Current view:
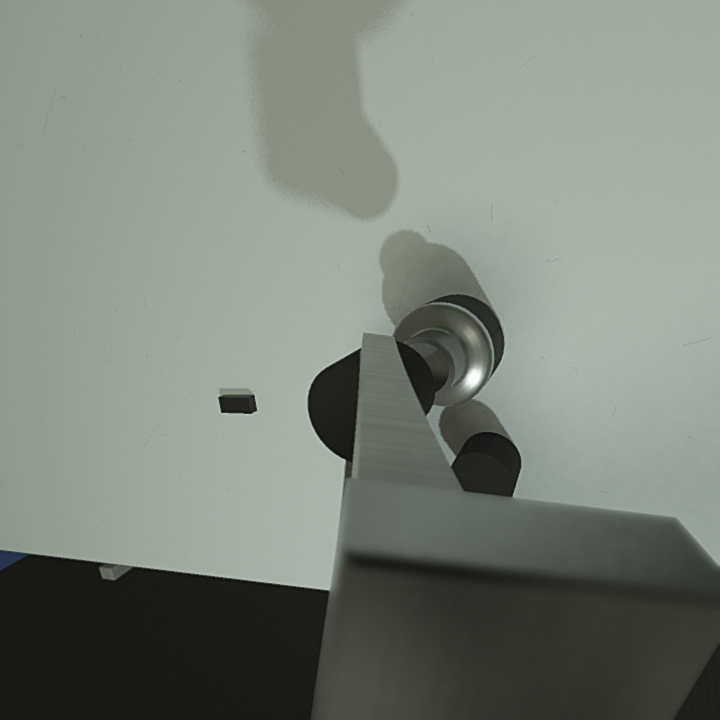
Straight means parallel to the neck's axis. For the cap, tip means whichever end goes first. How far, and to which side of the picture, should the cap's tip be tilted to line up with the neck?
2° to the left
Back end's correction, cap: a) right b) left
a
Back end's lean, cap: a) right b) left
b
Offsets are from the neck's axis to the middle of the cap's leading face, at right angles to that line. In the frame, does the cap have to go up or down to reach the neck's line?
It has to go down in the frame.
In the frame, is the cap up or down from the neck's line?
It's up from the line in the frame.
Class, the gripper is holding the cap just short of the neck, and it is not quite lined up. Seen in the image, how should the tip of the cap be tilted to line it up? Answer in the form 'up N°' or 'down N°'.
down 3°
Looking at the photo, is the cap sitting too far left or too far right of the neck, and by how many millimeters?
Too far right, 1 mm
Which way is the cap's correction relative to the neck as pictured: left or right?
Left
